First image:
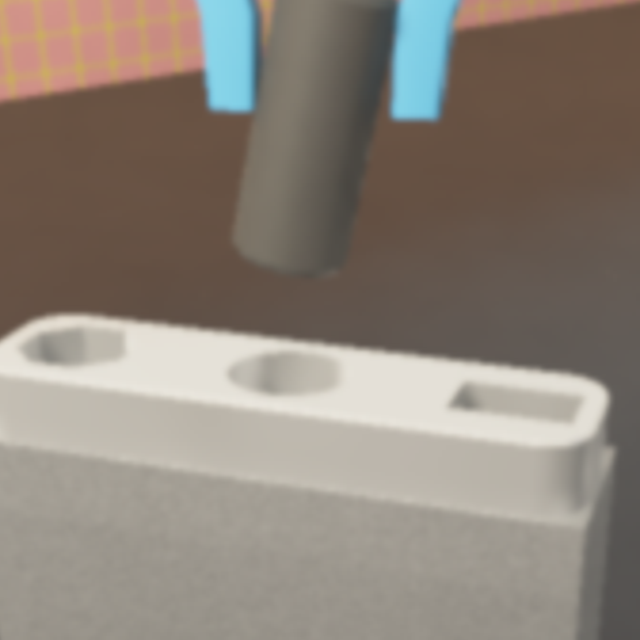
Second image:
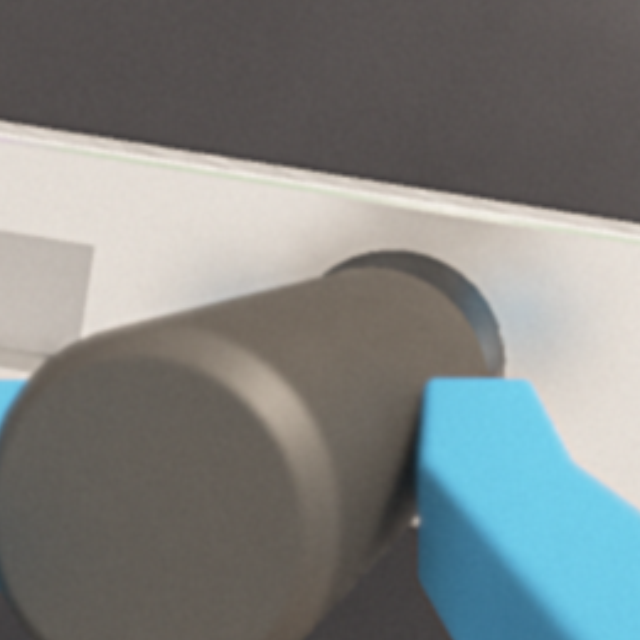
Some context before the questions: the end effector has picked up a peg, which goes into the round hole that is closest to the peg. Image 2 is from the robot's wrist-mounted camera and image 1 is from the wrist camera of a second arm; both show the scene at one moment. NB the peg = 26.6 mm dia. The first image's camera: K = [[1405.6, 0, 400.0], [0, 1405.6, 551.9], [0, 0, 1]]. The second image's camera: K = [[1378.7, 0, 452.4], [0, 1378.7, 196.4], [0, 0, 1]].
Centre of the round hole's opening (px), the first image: (289, 372)
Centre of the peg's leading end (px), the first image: (288, 258)
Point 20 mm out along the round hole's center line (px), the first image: (287, 292)
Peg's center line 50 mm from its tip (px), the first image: (331, 36)
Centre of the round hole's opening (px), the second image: (392, 362)
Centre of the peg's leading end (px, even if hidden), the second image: (375, 385)
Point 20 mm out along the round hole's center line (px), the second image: (385, 385)
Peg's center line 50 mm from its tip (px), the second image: (207, 483)
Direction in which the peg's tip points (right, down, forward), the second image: [0.20, -0.02, 0.98]
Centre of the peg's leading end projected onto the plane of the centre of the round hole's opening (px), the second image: (387, 351)
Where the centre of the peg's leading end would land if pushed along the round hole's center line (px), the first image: (290, 375)

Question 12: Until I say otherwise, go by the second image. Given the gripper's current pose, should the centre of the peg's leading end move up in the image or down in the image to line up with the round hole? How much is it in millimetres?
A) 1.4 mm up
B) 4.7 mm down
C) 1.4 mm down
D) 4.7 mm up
C

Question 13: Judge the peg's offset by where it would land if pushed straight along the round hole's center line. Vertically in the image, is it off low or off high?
High

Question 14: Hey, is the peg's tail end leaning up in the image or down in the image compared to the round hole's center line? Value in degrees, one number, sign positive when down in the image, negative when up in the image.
0
